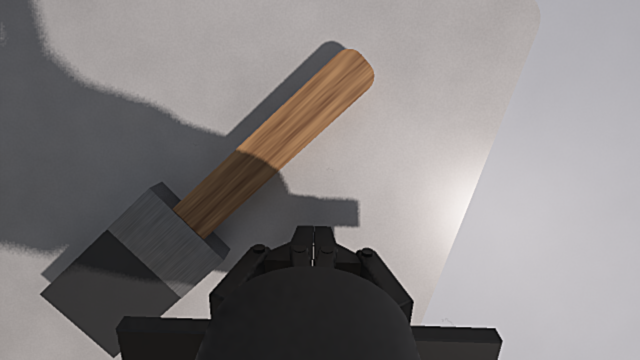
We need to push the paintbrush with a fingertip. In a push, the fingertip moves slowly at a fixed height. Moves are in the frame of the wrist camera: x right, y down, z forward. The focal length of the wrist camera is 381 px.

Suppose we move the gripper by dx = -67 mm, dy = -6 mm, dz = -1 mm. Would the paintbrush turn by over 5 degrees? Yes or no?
No
